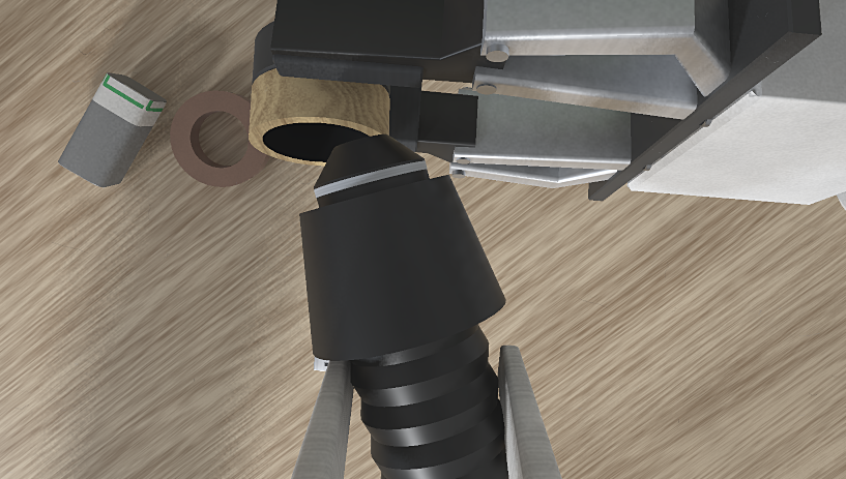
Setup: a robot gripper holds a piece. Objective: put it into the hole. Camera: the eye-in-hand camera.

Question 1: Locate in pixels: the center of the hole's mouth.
(320, 144)

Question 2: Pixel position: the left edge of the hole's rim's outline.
(262, 141)

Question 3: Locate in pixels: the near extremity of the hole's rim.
(319, 122)

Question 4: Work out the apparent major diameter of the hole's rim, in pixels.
114 px

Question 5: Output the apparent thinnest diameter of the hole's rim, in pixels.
39 px

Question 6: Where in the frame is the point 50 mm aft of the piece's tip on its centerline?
(418, 353)

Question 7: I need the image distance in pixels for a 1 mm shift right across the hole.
3.9

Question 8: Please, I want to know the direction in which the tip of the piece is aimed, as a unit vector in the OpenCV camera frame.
[-0.25, -0.96, -0.07]

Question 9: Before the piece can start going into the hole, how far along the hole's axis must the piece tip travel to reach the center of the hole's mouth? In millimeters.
7 mm

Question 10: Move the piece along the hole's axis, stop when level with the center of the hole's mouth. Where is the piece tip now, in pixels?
(361, 111)

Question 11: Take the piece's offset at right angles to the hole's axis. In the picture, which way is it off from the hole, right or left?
right

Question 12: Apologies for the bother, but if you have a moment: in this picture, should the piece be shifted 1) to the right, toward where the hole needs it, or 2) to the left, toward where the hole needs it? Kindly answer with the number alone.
2

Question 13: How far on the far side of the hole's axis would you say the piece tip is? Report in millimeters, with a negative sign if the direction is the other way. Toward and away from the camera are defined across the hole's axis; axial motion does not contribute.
-23

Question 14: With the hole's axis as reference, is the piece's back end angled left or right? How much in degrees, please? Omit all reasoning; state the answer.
right, 17°

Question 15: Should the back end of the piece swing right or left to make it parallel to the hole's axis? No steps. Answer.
left

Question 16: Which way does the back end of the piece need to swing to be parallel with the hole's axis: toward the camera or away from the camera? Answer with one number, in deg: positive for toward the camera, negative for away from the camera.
14

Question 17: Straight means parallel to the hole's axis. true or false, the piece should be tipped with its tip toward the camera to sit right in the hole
false
